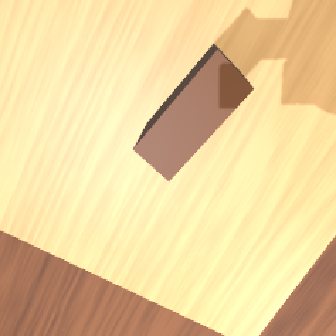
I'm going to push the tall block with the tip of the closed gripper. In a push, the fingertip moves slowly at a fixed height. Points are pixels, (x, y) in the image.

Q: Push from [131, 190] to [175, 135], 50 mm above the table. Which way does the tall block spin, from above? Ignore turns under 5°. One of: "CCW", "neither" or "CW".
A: neither
